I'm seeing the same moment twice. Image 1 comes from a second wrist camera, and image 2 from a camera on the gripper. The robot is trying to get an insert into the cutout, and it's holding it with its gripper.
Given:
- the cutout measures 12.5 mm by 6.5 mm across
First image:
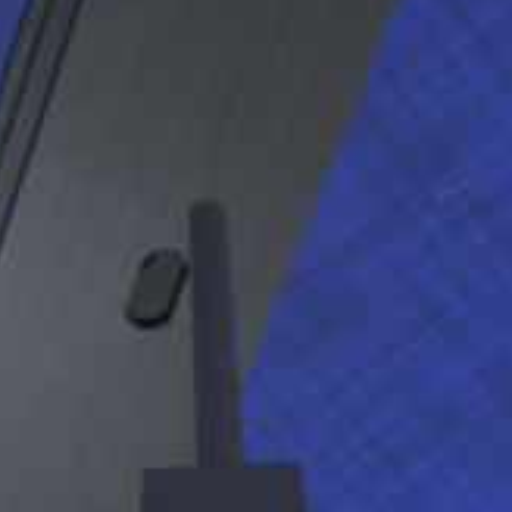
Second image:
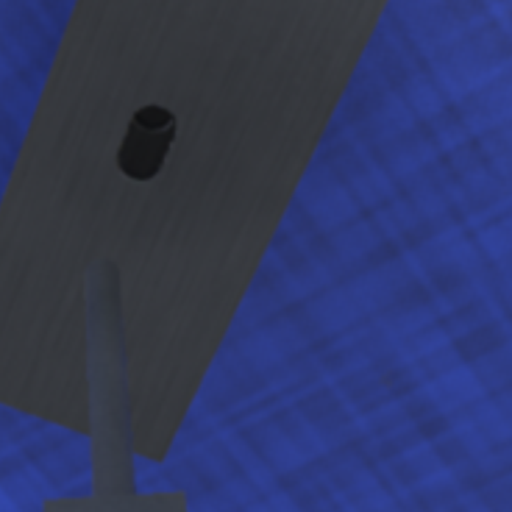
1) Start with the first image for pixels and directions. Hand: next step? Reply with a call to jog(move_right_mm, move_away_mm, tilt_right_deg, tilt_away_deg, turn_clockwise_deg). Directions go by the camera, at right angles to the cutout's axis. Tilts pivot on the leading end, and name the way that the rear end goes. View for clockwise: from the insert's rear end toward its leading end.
jog(-8.9, 13.7, 9, 1, 23)
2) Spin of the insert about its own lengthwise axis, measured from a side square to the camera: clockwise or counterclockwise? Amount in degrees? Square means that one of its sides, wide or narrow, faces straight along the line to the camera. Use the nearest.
0°
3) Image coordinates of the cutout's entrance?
x=157, y=290
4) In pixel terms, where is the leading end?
x=209, y=238
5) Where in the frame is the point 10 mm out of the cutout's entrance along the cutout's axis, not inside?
x=169, y=324
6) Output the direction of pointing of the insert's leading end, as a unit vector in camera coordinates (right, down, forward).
[-0.07, -0.50, 0.86]
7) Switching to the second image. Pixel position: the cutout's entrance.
x=146, y=144
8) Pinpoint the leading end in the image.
x=103, y=292
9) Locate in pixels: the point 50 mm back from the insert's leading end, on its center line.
x=114, y=495
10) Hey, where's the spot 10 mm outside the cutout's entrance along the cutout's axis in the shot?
x=138, y=174
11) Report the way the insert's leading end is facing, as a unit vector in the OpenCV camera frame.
[-0.07, -0.50, 0.86]
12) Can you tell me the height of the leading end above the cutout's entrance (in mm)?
16.8 mm
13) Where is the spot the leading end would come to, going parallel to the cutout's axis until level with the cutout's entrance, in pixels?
x=117, y=237
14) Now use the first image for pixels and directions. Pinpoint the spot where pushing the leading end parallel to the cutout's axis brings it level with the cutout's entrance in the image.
x=186, y=185
